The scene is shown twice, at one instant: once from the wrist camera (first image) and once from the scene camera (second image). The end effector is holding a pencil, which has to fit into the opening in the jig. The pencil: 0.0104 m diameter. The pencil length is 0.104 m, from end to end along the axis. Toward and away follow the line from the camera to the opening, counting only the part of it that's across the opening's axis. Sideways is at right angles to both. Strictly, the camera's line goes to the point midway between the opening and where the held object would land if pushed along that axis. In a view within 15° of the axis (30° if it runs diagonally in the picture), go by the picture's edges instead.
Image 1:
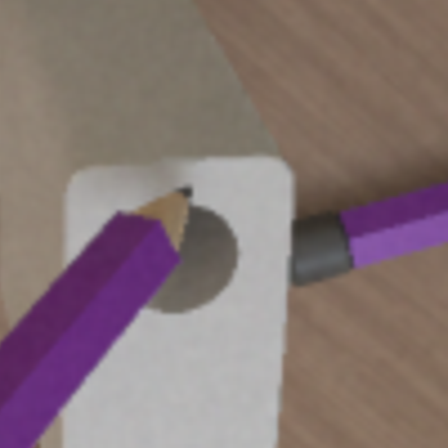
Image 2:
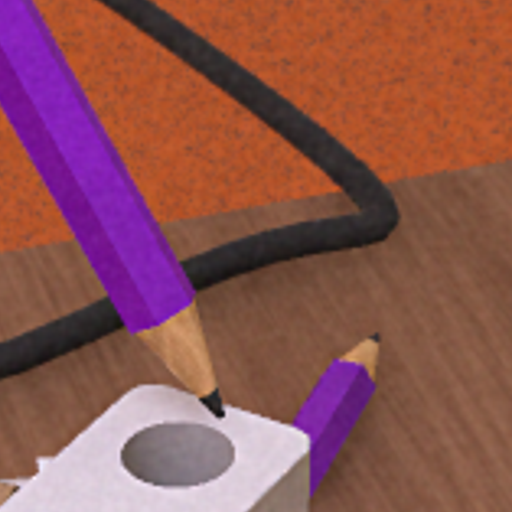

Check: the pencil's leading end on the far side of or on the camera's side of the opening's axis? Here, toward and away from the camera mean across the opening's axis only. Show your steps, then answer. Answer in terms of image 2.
Image 2: leading end at (221, 417), opening at (177, 454)
Image 1: leading end at (188, 189), opening at (178, 259)
Let g be the gap along the axis, d the offset away from image 2's camera, and s the offset to the right in image 2
s ≈ 5.8 mm
In image 2 it looks 4.8 mm out along the axis: 0.81 g + 0.58 d - 0.01 s = 4.8
In image 1 it looks -7.2 mm out along the axis: 0.5 g - 0.85 d - 0.15 s = -7.2
Solving: g = 0.5 mm, d = 7.7 mm
Final answer: far side
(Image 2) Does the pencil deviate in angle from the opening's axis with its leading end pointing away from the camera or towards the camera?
towards
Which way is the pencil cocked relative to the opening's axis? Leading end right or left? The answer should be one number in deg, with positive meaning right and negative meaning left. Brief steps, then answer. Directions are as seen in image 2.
Leading end at (221, 417)
50 mm back along its center line: (37, 90)
If it were straight, that would be at (222, 75)
The difference has a component of 188.2 px left
At about 8.13 px/mm, that's 188.2 / 8.13 = 23.1 mm
Its tail end leans asin(23.1 / 50) = 28° that way, so its leading end points right
Final answer: 28
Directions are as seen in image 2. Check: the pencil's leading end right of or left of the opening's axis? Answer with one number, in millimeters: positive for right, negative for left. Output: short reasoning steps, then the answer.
Leading end at (221, 417), opening at (177, 454)
Gap along the axis ≈ 0.4 mm
Pushed straight in, it lands at (221, 419)
Its miss has a component of 44.2 px right
Scale that way ≈ 7.66 px/mm
Offset = 44.2 / 7.66 = 5.8 mm
Final answer: 5.8
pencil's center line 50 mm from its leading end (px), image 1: (11, 400)
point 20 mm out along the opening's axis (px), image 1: (212, 342)
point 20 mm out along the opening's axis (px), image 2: (176, 325)
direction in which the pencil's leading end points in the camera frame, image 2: [0.52, 0.82, 0.26]
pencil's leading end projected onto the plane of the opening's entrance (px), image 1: (188, 187)
